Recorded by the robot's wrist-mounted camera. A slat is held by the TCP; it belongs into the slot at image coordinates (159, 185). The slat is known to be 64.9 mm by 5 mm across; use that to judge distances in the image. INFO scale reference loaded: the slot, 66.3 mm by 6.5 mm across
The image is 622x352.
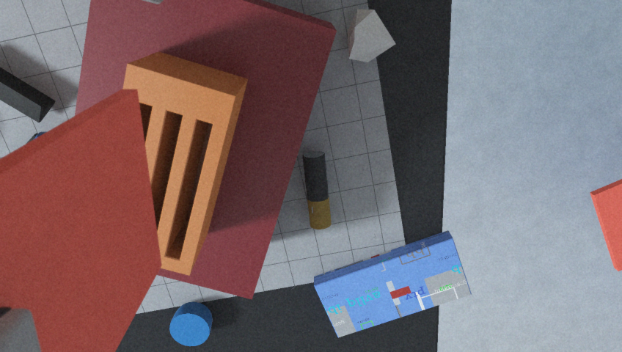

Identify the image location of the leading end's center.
[143, 183]
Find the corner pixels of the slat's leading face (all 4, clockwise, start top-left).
[121, 89], [137, 89], [162, 265], [148, 265]
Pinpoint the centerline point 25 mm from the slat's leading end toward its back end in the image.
[114, 217]
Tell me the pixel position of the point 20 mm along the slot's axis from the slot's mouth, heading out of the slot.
[144, 205]
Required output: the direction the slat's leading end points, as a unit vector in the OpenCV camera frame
[0.01, -0.38, 0.92]
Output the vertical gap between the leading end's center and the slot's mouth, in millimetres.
39
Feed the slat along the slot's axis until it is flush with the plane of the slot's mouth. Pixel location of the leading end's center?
[173, 149]
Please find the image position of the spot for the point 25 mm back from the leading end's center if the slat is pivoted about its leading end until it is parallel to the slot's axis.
[115, 215]
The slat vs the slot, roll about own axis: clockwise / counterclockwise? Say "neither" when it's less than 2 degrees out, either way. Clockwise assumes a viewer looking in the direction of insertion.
Counterclockwise
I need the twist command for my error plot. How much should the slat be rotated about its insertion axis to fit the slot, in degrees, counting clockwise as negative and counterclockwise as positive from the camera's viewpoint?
-17°
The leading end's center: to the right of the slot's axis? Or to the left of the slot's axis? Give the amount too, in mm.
8 mm right
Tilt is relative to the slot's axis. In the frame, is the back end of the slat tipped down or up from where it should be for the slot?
down
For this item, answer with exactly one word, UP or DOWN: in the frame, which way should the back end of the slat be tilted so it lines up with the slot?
UP
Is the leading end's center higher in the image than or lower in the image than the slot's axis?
Higher
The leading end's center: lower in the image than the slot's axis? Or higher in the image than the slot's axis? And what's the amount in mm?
16 mm higher
